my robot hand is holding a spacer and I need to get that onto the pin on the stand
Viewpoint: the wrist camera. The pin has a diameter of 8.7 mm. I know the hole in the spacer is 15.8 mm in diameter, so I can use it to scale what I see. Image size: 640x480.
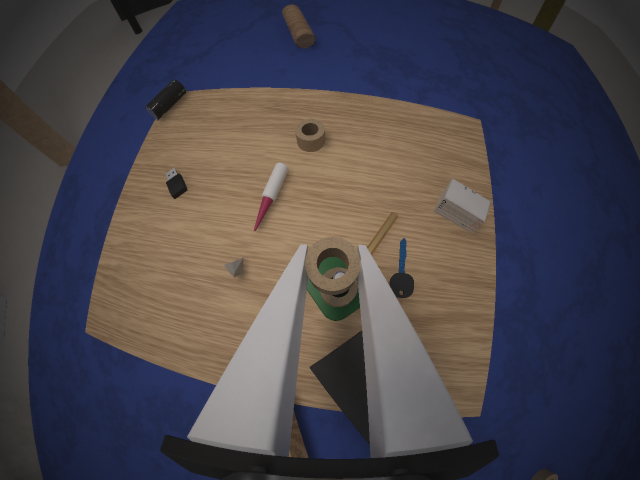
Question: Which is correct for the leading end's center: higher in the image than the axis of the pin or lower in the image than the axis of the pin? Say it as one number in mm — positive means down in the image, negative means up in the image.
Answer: -2.5
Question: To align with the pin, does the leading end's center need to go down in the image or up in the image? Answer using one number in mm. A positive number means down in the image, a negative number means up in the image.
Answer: 2.5
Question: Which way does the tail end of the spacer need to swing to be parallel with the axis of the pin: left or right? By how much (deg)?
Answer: 1° right
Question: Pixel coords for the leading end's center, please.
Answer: (332, 270)
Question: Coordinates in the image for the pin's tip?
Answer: (340, 278)
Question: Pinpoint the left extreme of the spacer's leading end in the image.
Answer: (308, 270)
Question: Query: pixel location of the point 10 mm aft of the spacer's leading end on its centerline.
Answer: (332, 266)
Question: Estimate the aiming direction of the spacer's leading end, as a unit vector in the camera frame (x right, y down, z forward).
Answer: [0.04, 0.27, 0.96]
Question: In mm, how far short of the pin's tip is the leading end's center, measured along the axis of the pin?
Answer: Unclear when looking along the axis: roughly 8 to 25 mm. A side view would settle it.
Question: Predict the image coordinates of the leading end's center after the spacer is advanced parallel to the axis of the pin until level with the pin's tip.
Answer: (332, 274)
